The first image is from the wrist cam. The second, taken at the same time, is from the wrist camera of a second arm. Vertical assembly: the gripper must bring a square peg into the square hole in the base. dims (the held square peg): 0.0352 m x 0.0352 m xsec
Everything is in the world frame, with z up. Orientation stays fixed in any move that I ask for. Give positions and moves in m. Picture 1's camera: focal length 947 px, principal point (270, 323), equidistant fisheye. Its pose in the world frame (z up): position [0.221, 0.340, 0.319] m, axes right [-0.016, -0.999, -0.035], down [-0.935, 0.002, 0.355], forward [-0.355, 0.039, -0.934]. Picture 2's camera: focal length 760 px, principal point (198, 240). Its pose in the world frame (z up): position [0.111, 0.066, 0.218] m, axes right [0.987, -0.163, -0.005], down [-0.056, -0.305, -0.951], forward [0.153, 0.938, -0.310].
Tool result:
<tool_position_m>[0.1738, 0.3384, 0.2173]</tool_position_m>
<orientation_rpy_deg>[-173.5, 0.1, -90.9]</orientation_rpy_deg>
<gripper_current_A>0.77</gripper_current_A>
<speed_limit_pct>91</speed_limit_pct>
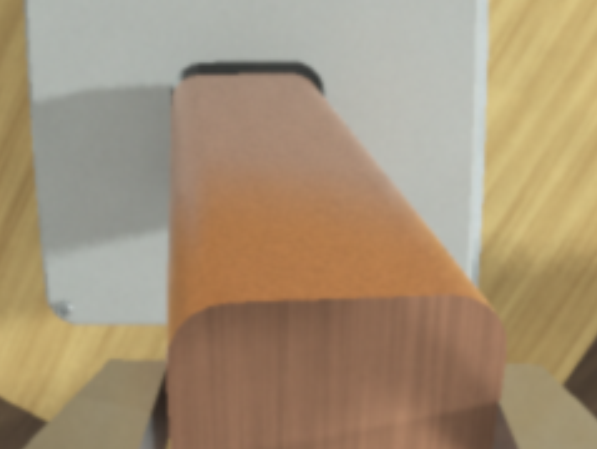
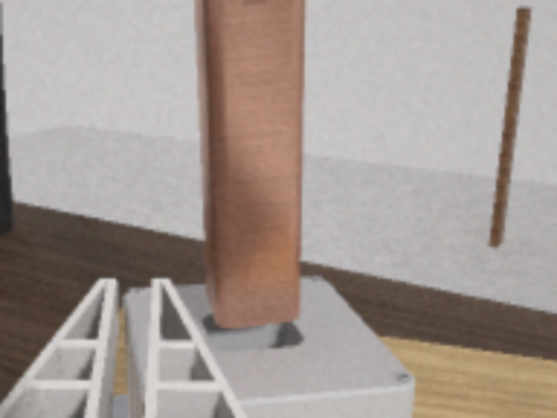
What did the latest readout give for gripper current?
0.77 A

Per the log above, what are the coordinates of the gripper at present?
[0.1738, 0.3384, 0.2173]

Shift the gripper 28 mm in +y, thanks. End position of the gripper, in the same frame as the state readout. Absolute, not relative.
[0.1738, 0.3664, 0.2173]
